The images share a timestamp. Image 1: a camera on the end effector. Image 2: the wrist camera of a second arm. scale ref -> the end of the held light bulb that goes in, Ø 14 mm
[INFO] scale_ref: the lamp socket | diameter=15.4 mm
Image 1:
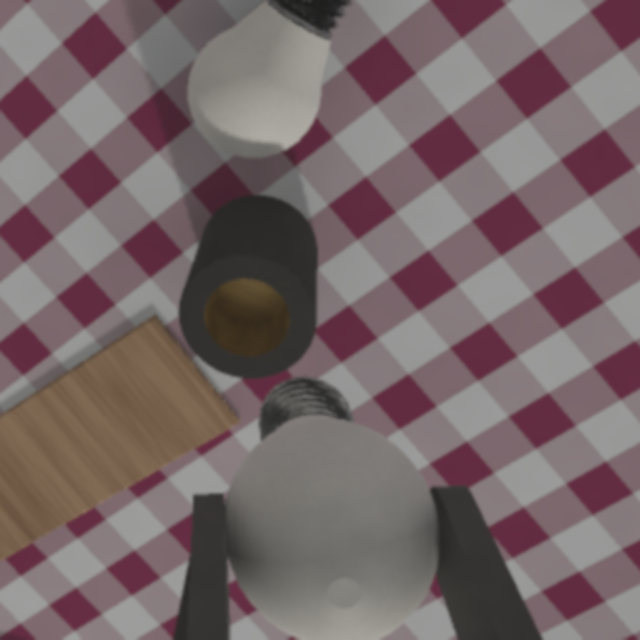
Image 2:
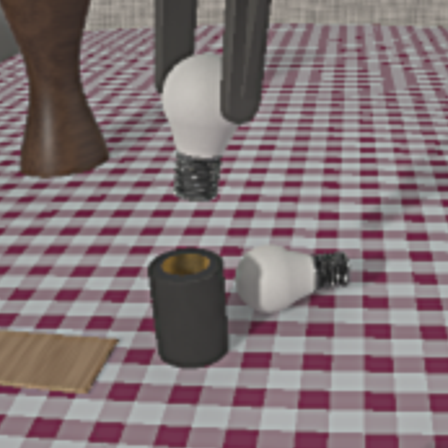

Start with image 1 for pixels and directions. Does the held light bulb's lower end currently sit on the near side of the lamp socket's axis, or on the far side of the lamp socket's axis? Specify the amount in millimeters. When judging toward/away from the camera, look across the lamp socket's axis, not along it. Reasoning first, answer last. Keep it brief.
Image 1: leading end at (304, 417), lamp socket at (246, 318)
Image 2: leading end at (194, 193), lamp socket at (185, 264)
Let g be the gap along the axis, d the offset away from image 1's camera, and s the offset to the right in image 1
s ≈ 10.9 mm
In image 1 it looks 12.9 mm out along the axis: 0.45 g + 0.89 d - 0.07 s = 12.9
In image 2 it looks 20.4 mm out along the axis: 0.89 g - 0.23 d - 0.38 s = 20.4
Solving: g = 27.9 mm, d = 1.2 mm
Answer: Far side, 1.2 mm
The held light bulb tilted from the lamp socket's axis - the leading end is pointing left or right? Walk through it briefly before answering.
Leading end at (304, 417)
30 mm back along its center line: (329, 529)
If it were straight, that would be at (299, 556)
The difference has a component of 26.9 px right
At about 8.66 px/mm, that's 26.9 / 8.66 = 3.1 mm
Its tail end leans asin(3.1 / 30) = 6° that way, so its leading end points left
Answer: Left
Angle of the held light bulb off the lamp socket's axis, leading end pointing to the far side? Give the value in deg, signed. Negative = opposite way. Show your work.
If it were straight, the held light bulb would be seen about 32° from end-on
It's seen about 25° from end-on
Its tail end leans 32 - 25 = 7° to the near side, so its leading end points to the far side
Answer: 7
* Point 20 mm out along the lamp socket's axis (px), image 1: (236, 374)
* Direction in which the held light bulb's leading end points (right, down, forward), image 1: [0.06, -0.18, 0.98]
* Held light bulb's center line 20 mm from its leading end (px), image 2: (202, 129)
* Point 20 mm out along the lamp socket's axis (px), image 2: (180, 207)
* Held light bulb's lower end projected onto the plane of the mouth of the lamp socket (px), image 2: (201, 277)
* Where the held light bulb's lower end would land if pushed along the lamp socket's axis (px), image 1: (307, 332)
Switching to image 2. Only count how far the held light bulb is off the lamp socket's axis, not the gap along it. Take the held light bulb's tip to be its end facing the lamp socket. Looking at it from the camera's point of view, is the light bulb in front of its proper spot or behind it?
front
